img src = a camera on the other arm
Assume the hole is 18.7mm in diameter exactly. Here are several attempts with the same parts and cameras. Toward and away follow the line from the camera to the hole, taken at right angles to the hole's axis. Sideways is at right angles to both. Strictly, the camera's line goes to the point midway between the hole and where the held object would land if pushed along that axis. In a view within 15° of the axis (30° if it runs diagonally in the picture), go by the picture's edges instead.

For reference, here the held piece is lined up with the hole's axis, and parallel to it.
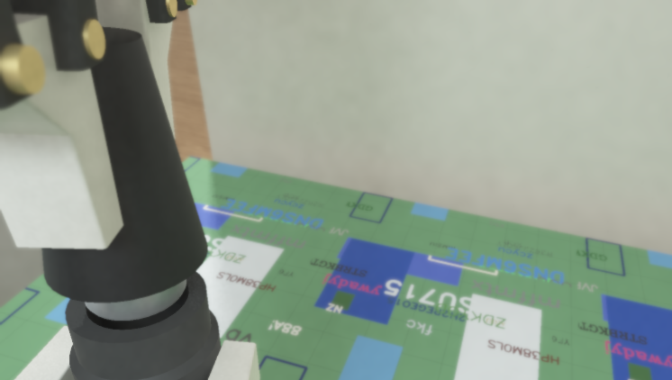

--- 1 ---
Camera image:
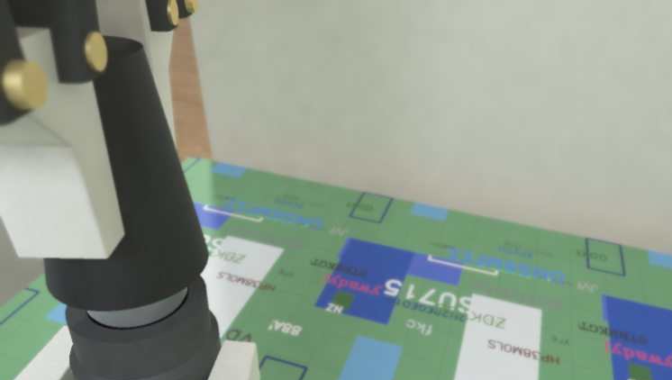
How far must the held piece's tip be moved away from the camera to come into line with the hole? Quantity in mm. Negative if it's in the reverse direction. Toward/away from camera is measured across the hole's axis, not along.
0.1
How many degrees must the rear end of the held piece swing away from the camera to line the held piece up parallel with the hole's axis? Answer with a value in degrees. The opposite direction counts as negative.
1
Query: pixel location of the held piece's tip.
[138, 296]
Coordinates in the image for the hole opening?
[139, 297]

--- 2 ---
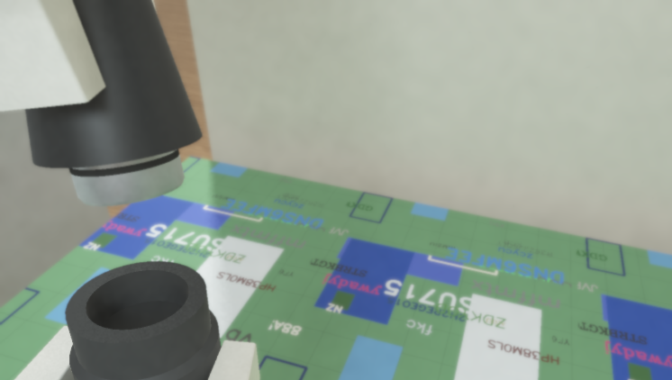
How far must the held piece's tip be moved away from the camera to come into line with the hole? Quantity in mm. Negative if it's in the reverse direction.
-4.5
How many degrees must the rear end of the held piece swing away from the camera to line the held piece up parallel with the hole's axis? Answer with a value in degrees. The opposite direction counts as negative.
-11
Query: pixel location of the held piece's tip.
[134, 189]
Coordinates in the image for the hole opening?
[139, 297]

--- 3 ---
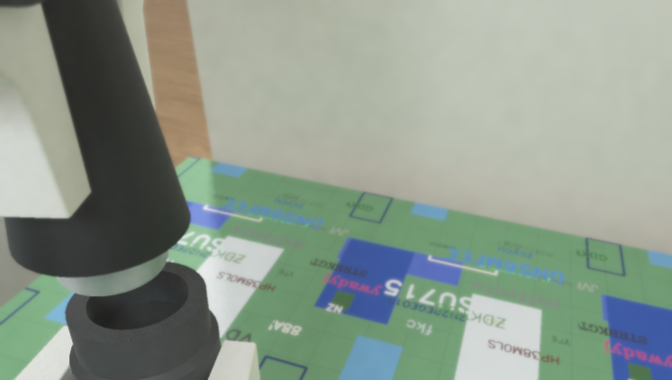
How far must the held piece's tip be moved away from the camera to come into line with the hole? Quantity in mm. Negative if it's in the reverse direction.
2.9
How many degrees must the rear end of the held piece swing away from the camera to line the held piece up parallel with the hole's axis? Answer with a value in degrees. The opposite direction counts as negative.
3
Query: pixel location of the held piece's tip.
[115, 264]
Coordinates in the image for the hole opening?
[139, 297]

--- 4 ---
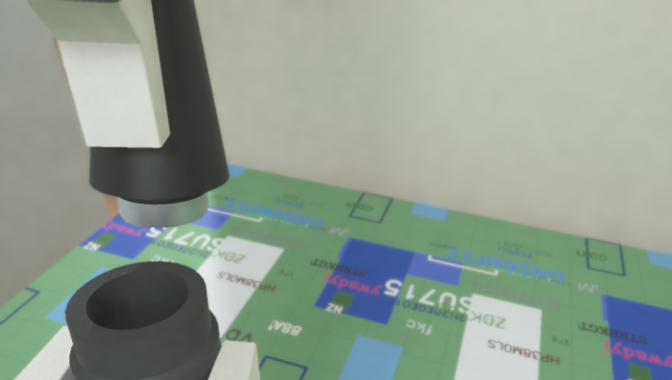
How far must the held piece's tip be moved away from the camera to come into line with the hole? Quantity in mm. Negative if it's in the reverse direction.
-18.0
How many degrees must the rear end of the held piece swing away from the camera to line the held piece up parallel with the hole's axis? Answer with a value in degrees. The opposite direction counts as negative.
-6
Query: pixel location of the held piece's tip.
[165, 211]
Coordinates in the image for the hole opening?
[139, 297]

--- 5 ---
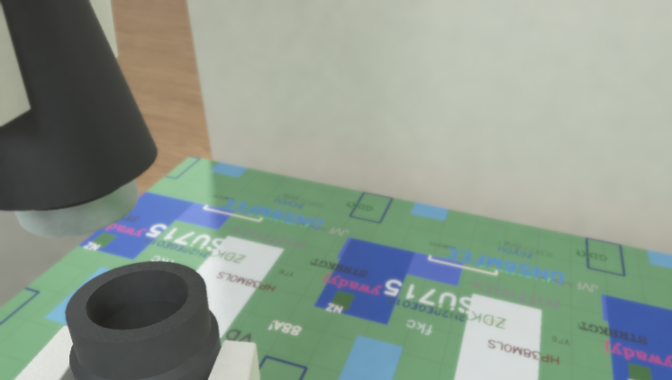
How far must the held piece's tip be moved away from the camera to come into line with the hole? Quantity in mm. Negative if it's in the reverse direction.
0.6
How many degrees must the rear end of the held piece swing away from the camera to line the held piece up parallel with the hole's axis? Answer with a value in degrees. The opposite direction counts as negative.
1
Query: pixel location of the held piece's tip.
[83, 208]
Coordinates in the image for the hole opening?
[139, 297]

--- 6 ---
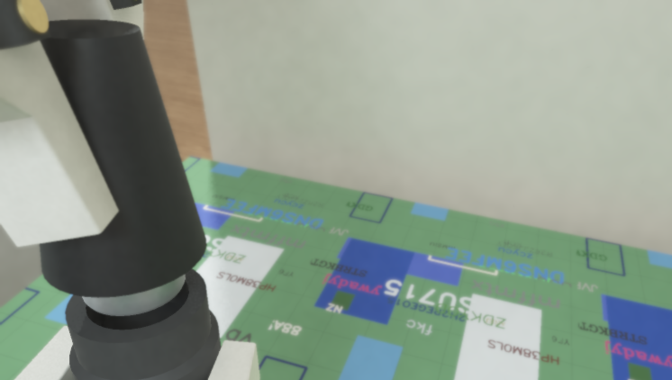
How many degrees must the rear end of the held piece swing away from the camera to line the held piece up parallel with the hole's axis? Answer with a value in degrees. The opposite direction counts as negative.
0
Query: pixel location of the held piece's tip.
[136, 286]
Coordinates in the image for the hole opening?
[139, 297]

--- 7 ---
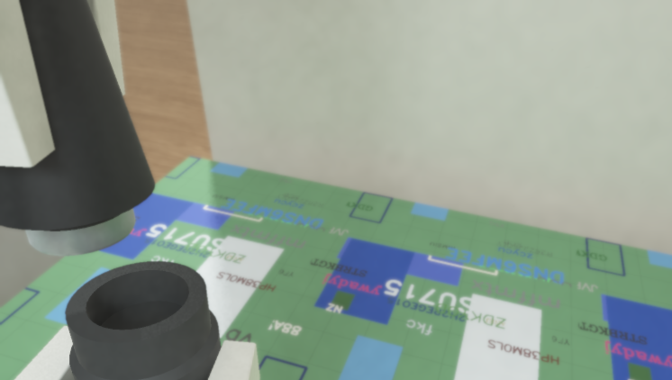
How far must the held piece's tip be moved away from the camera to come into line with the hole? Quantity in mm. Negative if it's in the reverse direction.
-9.5
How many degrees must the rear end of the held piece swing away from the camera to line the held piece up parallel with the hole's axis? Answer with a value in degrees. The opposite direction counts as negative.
-2
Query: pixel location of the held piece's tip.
[85, 231]
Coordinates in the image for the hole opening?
[139, 297]
